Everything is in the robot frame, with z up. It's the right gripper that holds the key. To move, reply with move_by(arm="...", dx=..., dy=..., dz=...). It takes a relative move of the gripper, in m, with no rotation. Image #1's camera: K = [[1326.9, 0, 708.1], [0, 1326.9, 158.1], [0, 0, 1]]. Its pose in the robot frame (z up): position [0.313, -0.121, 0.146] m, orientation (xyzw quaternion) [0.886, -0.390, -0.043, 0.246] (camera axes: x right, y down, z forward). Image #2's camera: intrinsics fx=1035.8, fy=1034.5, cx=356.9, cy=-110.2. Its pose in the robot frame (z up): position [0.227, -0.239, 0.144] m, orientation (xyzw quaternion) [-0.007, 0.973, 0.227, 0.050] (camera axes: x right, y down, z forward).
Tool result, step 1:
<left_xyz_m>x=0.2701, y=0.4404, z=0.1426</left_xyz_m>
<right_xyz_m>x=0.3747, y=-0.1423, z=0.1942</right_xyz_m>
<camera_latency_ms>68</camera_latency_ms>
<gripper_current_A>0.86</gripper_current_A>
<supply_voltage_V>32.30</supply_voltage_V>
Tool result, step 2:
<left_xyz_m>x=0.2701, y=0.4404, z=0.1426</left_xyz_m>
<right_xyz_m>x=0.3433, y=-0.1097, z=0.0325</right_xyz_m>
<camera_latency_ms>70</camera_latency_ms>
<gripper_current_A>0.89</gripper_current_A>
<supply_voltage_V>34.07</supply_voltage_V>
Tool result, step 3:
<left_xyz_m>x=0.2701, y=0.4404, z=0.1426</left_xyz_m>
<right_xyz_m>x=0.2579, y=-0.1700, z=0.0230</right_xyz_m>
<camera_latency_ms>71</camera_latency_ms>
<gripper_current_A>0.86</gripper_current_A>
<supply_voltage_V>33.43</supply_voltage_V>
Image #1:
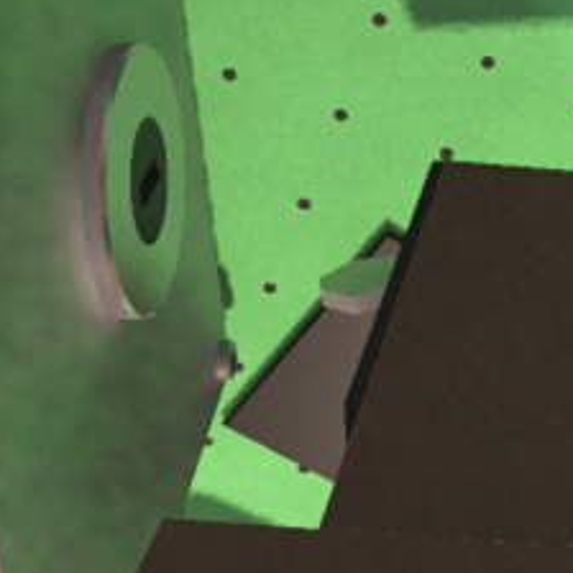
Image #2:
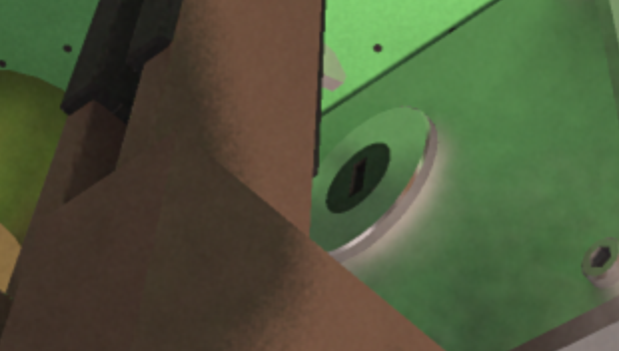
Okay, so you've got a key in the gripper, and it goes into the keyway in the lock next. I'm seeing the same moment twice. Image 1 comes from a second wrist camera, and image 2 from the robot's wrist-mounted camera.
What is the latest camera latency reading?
71 ms

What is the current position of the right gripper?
x=0.2579, y=-0.1700, z=0.0230
